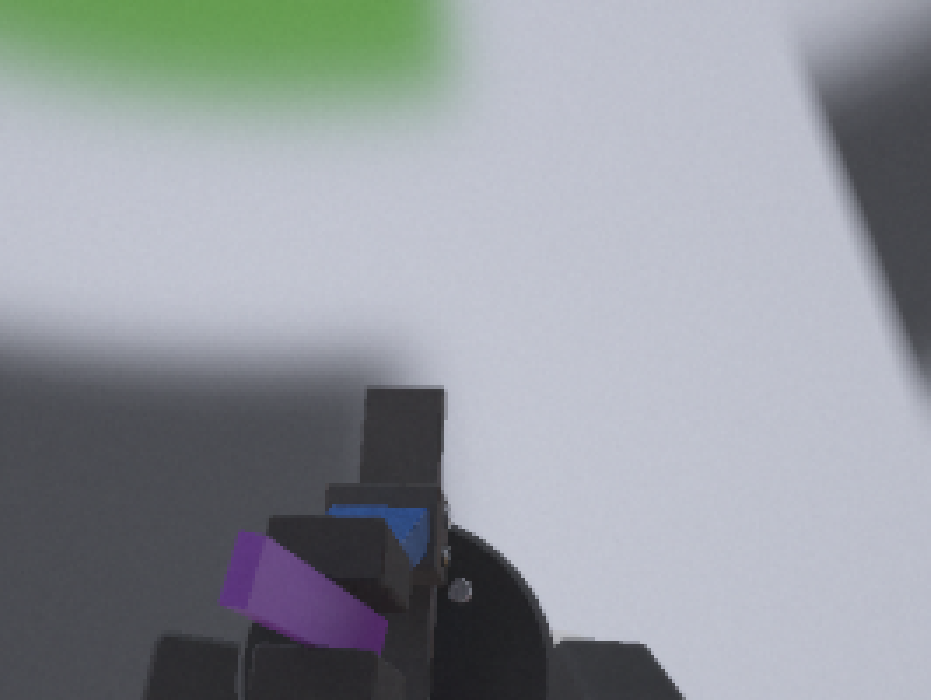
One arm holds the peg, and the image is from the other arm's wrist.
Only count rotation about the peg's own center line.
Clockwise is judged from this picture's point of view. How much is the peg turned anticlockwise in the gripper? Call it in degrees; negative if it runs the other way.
-10
